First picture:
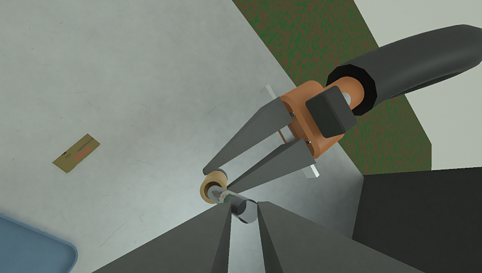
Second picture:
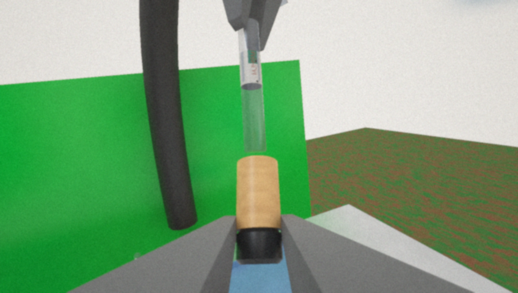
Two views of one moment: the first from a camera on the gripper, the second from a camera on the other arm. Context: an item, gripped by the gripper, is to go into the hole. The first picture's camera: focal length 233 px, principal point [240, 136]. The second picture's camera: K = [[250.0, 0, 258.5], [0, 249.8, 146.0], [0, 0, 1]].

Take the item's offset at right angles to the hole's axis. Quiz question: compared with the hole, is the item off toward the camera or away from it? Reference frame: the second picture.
Toward it
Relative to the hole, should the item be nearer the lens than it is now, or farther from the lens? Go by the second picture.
Farther
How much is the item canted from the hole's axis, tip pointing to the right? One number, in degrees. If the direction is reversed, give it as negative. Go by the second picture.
2.2
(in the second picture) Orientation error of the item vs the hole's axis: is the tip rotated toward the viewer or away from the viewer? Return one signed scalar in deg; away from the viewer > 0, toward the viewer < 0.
19.5
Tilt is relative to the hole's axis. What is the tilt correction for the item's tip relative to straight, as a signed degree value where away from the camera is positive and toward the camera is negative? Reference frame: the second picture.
-19.5°
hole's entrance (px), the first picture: [213, 190]
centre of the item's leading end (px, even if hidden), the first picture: [214, 192]
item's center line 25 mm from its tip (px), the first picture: [223, 197]
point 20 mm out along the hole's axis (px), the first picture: [210, 198]
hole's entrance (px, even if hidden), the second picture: [257, 163]
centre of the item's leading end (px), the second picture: [255, 152]
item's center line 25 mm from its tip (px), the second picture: [252, 104]
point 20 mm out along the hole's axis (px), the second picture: [256, 129]
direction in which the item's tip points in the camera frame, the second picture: [0.06, 0.99, -0.11]
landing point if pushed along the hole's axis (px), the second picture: [255, 162]
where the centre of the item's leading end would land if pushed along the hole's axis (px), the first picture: [215, 190]
